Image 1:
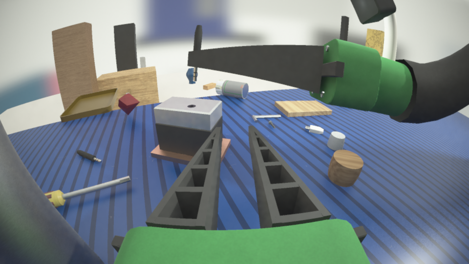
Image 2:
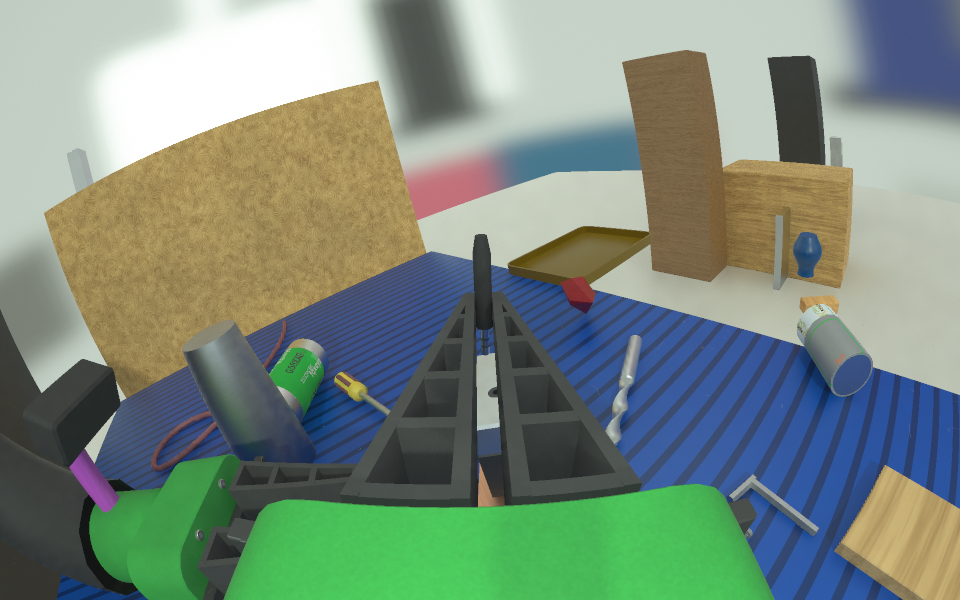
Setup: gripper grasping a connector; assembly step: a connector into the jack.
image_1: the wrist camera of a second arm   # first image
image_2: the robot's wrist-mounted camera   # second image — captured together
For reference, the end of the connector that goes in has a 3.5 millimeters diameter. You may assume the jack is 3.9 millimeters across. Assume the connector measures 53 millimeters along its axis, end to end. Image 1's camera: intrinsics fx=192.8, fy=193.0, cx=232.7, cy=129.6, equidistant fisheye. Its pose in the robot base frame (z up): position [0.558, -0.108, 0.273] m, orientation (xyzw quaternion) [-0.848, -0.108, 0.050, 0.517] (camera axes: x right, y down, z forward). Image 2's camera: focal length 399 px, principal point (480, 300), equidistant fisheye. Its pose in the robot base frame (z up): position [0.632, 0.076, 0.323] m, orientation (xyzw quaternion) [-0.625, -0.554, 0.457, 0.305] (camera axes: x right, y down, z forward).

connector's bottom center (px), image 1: (194, 81)
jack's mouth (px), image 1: (191, 106)
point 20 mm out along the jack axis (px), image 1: (190, 86)
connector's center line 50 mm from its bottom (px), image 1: (199, 28)
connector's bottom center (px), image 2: (485, 354)
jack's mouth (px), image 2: (496, 392)
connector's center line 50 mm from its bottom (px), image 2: (481, 243)
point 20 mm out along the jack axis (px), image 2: (487, 357)
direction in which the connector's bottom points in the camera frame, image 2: [0.04, 0.91, 0.42]
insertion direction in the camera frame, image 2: [0.23, 0.89, 0.39]
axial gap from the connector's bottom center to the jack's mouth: 25 mm
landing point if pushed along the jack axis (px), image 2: (497, 397)
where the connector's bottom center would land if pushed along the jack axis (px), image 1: (195, 106)
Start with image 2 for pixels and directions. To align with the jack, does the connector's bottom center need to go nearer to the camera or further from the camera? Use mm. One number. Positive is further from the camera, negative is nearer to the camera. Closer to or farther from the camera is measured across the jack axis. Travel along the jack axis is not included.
5
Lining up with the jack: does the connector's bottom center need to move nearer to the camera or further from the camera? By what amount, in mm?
further, 5 mm
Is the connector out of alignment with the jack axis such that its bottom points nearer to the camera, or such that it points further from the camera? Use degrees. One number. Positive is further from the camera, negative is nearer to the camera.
2
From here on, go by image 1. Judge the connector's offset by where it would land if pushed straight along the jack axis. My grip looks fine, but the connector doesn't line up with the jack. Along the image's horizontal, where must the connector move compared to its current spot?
To the left of it.
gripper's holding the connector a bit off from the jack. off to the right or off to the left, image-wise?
to the right
